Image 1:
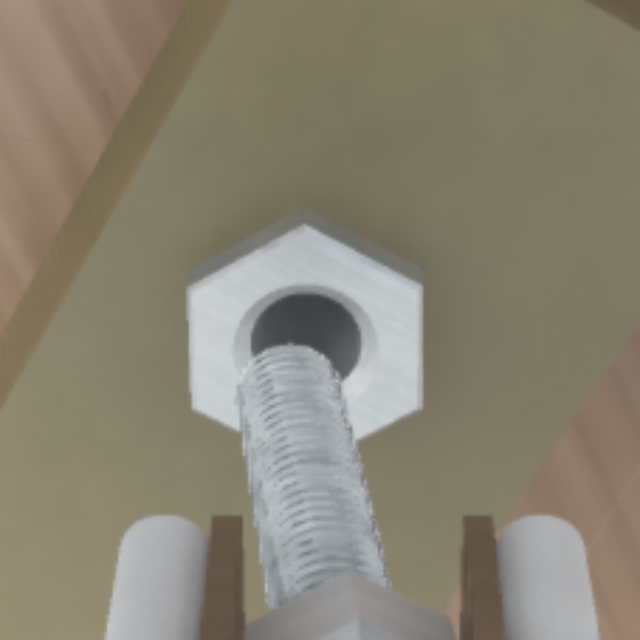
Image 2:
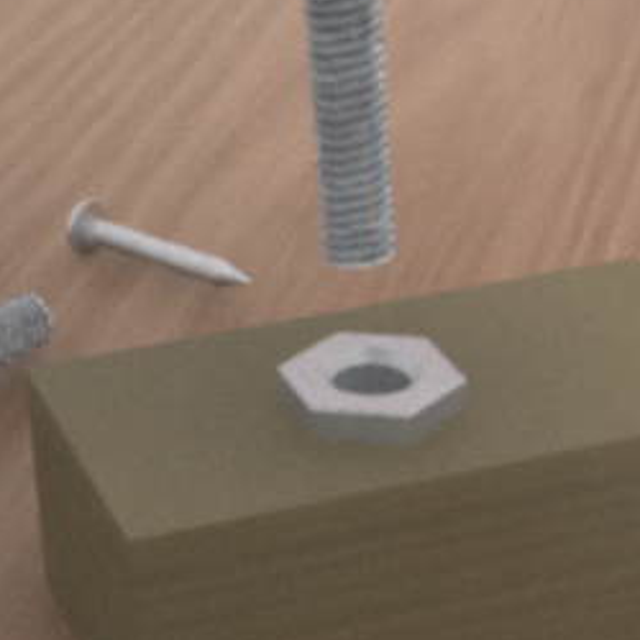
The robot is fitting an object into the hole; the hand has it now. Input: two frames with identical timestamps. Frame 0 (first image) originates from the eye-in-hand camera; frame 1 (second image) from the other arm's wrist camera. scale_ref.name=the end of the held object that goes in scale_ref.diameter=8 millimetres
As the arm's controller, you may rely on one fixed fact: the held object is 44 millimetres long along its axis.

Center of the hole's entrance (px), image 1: (306, 351)
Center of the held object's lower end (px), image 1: (288, 390)
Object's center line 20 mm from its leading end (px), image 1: (315, 526)
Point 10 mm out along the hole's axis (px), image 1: (303, 408)
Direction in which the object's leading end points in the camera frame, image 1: [-0.12, -0.43, 0.89]
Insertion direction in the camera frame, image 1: [0.00, -0.44, 0.90]
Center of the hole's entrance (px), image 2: (371, 370)
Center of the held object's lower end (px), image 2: (358, 256)
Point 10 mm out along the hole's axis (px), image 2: (373, 286)
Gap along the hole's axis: 15.2 mm
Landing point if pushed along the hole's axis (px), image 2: (355, 387)
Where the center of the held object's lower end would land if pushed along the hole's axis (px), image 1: (292, 302)

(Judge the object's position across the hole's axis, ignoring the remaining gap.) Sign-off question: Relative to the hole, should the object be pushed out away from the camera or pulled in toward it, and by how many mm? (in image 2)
Out away from the camera, 4.0 mm

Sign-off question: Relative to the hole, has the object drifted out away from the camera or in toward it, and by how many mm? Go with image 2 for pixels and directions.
In toward the camera, 4.0 mm

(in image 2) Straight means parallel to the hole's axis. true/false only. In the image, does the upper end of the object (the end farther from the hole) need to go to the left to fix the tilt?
false

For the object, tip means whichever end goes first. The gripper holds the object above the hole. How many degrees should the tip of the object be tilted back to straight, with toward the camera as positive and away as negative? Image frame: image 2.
-4°

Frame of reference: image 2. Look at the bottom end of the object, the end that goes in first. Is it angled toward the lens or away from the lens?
toward
